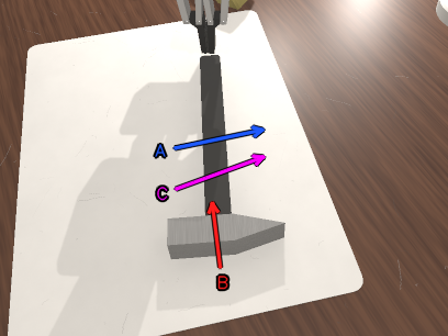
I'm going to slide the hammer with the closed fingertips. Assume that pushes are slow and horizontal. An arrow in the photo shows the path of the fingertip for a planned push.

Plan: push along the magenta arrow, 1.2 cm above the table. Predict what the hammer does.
It slides, and turns clockwise by about 40° (seen from above).

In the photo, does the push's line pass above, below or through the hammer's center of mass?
Above it

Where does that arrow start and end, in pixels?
From [176, 188] to [263, 157]
